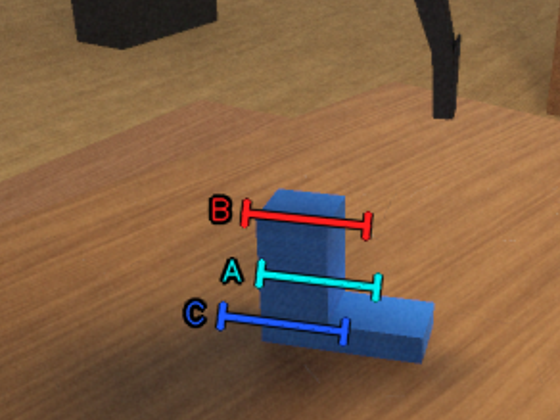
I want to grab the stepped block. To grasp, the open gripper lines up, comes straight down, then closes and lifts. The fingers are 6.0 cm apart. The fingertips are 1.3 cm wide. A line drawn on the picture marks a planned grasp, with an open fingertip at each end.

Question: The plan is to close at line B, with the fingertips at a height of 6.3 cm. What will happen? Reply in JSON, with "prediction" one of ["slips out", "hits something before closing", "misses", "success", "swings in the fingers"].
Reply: {"prediction": "success"}
